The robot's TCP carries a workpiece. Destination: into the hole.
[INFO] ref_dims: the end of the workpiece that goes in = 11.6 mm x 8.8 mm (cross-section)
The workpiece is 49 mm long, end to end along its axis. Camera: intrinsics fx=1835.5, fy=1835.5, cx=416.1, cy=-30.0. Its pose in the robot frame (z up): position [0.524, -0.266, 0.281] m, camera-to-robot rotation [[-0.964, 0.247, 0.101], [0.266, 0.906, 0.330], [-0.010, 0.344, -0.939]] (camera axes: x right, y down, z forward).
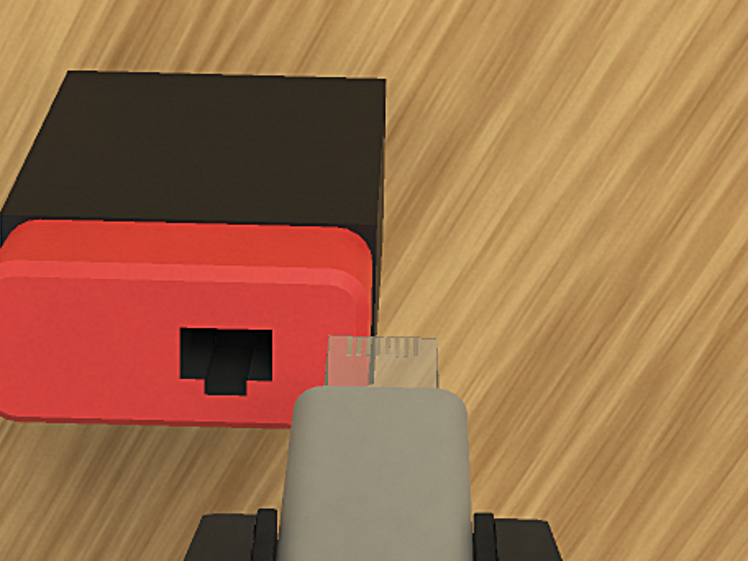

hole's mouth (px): (225, 354)
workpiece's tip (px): (382, 362)
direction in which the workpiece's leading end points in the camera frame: [0.00, -0.34, 0.94]
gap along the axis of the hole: 44.6 mm
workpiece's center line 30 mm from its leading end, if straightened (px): (374, 502)
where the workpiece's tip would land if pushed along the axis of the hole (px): (391, 216)

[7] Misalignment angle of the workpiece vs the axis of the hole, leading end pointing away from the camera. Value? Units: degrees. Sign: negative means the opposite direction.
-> -7.3

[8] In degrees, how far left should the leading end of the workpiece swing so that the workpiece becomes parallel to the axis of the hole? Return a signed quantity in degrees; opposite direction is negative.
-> -1.4

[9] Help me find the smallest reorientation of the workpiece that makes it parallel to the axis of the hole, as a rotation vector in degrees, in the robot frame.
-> [7, -2, 0]

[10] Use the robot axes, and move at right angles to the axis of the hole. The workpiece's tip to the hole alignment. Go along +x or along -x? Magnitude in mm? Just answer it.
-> +x, 26.4 mm

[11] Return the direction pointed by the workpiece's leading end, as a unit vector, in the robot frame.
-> [0.01, 0.00, -1.00]

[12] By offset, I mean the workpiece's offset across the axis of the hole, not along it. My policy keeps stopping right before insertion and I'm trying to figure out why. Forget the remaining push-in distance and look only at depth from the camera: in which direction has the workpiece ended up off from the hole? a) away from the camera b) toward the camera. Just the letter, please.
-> b

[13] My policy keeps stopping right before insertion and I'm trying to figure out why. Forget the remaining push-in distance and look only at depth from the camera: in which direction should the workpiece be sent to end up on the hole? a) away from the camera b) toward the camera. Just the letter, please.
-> a

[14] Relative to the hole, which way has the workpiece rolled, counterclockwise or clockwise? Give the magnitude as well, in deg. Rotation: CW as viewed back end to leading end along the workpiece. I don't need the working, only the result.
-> 0.0 deg
